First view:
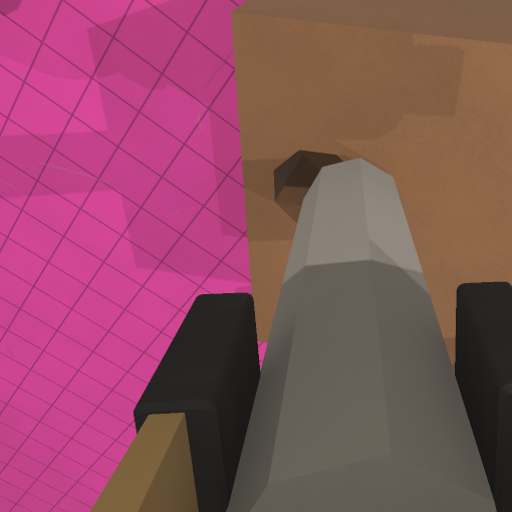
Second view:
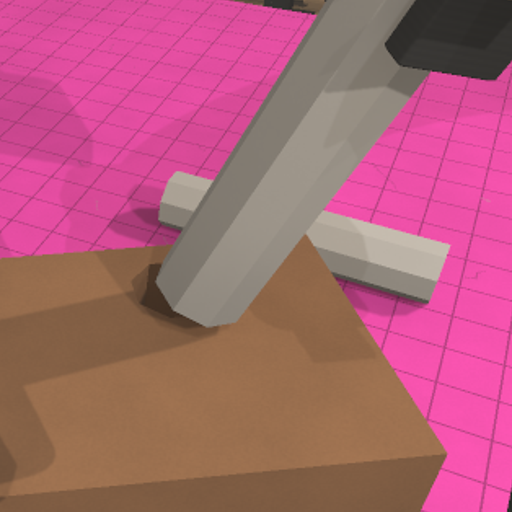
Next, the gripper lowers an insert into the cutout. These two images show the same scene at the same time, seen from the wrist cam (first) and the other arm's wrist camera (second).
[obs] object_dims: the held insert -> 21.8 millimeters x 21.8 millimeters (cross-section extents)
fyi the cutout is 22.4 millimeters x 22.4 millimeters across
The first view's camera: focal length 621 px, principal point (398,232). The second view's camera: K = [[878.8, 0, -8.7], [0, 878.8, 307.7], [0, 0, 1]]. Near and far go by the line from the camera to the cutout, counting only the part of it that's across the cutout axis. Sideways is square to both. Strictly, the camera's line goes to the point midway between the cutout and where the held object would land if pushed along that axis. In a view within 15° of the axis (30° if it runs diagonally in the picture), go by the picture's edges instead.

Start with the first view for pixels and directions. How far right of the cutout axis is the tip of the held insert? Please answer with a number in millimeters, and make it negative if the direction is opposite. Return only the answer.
9
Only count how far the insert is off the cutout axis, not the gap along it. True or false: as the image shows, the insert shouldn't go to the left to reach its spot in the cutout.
False
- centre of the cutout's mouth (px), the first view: (317,192)
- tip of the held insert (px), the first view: (353,205)
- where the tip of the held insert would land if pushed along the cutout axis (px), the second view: (195,313)
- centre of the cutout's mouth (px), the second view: (176,288)
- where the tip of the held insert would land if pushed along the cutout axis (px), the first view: (358,190)
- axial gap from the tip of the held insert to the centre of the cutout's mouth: 7 mm
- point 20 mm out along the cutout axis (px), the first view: (297,236)
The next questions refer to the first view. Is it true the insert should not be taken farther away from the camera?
No
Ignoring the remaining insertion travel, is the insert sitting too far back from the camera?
No.
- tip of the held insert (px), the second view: (199,290)
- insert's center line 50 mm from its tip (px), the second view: (307,134)
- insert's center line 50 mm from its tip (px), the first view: (356,289)
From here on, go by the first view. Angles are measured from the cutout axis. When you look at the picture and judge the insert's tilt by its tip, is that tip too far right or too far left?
The tip is too far left.
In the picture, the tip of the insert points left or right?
left
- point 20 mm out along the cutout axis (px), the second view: (185,225)
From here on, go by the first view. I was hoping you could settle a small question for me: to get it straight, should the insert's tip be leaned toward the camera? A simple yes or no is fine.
Yes
